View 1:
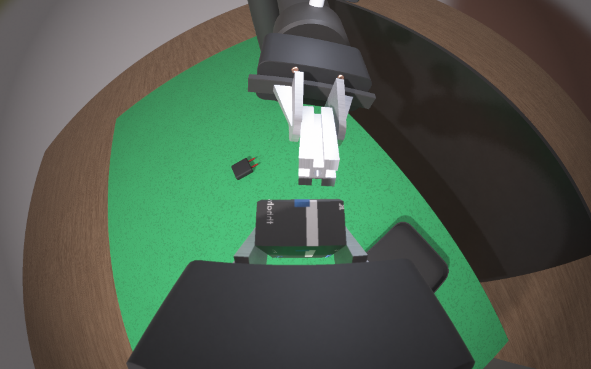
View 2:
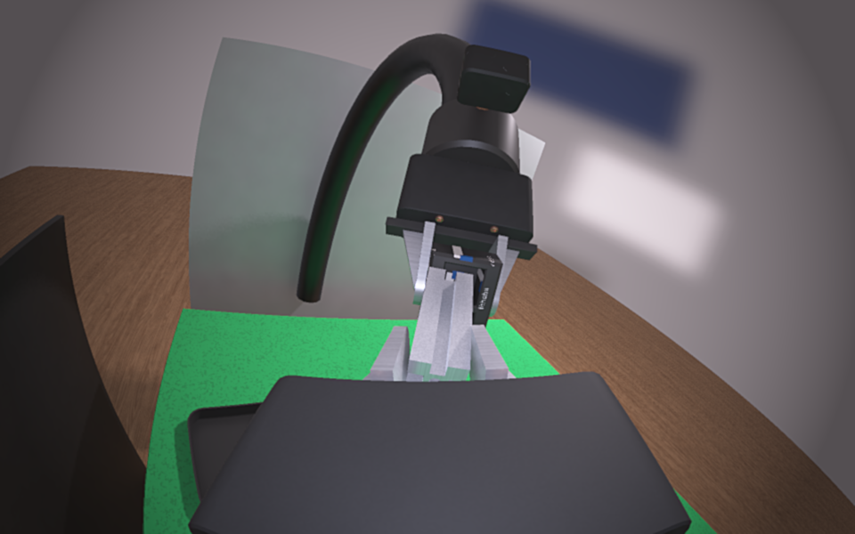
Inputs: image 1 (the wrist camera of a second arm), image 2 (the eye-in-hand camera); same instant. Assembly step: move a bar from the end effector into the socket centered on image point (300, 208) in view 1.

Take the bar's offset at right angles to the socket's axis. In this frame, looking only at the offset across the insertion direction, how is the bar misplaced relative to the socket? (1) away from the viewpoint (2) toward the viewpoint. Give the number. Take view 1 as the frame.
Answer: 2
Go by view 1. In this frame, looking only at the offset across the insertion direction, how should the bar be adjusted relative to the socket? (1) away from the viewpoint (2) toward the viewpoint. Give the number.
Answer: 1
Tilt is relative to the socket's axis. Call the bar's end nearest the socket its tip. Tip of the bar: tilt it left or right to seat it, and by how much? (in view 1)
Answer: Right by 2°
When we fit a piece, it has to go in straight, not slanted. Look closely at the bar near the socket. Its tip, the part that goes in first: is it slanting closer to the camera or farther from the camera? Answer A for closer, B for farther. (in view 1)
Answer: A
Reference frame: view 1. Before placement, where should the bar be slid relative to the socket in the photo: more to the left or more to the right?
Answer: It should be slid more to the left.
